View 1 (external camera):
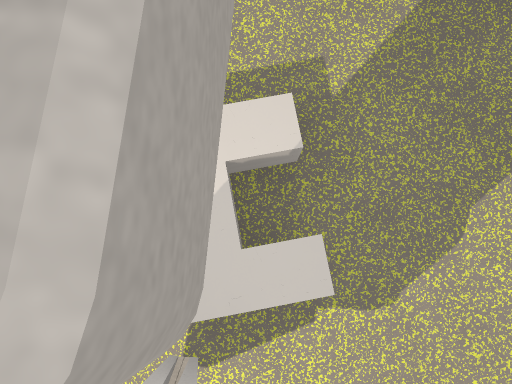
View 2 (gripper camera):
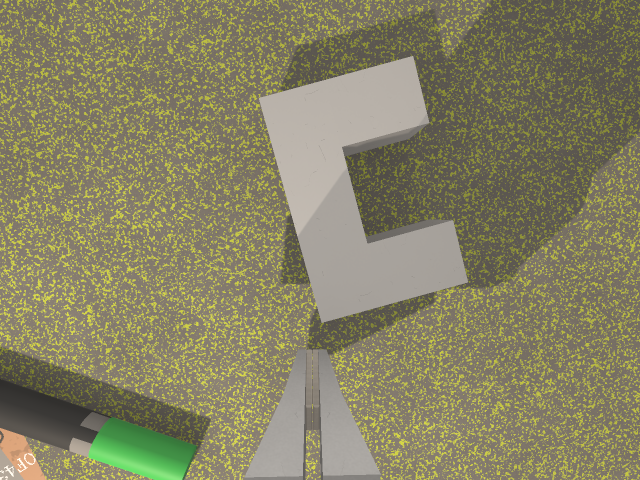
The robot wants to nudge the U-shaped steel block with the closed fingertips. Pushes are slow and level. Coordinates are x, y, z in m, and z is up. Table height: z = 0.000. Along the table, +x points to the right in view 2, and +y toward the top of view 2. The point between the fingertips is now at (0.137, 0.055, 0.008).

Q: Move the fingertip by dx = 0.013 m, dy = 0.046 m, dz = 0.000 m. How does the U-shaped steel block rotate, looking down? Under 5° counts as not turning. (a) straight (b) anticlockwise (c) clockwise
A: a

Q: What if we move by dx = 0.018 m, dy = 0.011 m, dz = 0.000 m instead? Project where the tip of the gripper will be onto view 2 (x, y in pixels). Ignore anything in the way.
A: (352, 335)
